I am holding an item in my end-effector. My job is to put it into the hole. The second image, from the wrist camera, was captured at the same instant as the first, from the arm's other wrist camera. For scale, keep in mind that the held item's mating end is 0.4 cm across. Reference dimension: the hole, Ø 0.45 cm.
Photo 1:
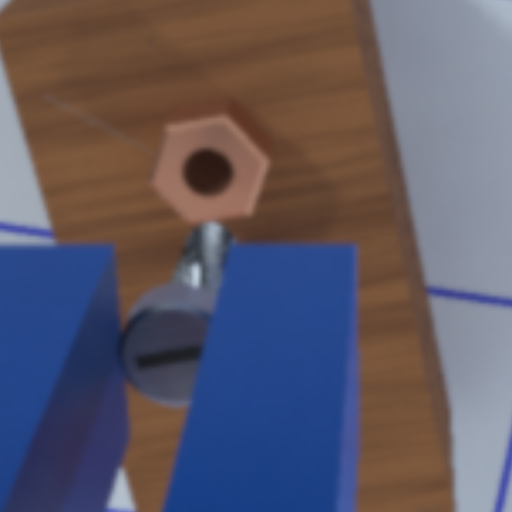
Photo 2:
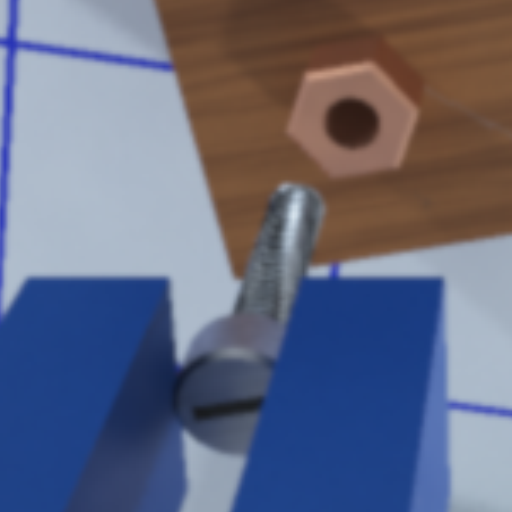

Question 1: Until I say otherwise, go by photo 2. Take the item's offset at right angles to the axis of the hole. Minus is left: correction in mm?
2.1 mm
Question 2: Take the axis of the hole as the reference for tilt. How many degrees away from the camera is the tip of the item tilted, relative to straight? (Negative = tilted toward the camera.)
-2°
